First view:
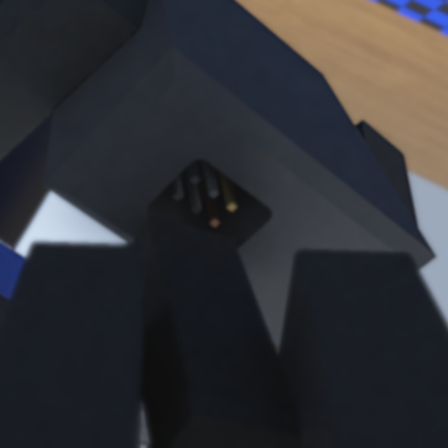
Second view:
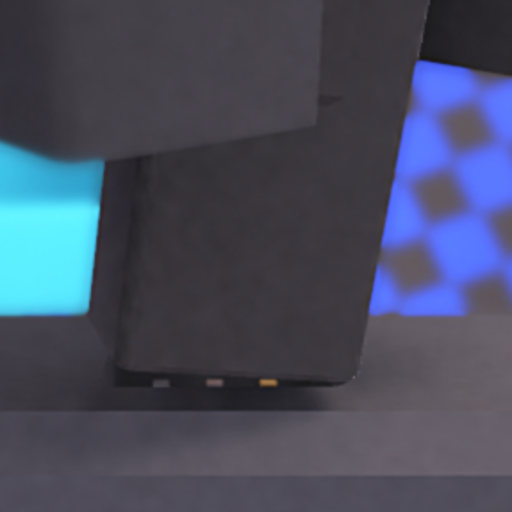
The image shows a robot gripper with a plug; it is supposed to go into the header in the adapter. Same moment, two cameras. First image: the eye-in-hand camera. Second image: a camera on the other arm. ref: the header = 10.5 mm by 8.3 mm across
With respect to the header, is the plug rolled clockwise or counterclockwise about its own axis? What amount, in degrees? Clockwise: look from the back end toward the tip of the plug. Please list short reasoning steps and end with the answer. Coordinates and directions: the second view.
Across its tip, its midline runs from [97, 342] to [328, 356]
Matched to the header, that would run from [96, 333] to [335, 365]
So it's rolled about 15° counterclockwise
Answer: 15° counterclockwise
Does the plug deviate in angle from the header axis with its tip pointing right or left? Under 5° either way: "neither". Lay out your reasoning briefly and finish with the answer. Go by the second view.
Tip at [216, 349]
10 mm back along its center line: [254, 95]
If it were straight, that would be at [217, 93]
The difference has a component of 37.3 px right
At about 26.6 px/mm, that's 37.3 / 26.6 = 1.4 mm
Its back end leans asin(1.4 / 10) = 8° that way, so its tip points left
Answer: left
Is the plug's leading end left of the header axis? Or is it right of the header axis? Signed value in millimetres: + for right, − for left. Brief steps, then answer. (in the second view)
Tip at [216, 349], header at [223, 358]
Gap along the axis ≈ 1.8 mm
Pushed straight in, it lands at [216, 392]
Its miss has a component of 6.3 px left
Scale that way ≈ 23.28 px/mm
Offset = 6.3 / 23.28 = 0.3 mm
Answer: -0.3
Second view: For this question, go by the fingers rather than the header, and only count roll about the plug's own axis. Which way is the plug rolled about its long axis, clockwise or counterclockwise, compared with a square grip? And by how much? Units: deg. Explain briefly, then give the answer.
Across its tip, its midline runs from [97, 342] to [328, 356]
Square in the fingers, that would run from [119, 358] to [301, 341]
So it's rolled about 25° clockwise
Answer: 25° clockwise
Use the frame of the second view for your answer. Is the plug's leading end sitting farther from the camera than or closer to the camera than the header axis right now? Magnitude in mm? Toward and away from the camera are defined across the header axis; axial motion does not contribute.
4.9 mm closer
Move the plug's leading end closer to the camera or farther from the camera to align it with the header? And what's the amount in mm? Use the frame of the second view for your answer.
4.9 mm farther
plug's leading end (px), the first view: [175, 253]
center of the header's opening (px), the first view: [209, 212]
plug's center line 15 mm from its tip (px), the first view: [210, 377]
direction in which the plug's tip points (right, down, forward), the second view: [-0.14, 0.95, 0.29]
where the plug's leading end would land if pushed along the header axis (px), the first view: [174, 241]
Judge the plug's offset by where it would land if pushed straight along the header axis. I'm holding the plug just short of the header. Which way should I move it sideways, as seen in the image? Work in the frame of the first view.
Right.
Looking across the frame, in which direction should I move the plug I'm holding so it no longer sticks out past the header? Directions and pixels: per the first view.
To the right.
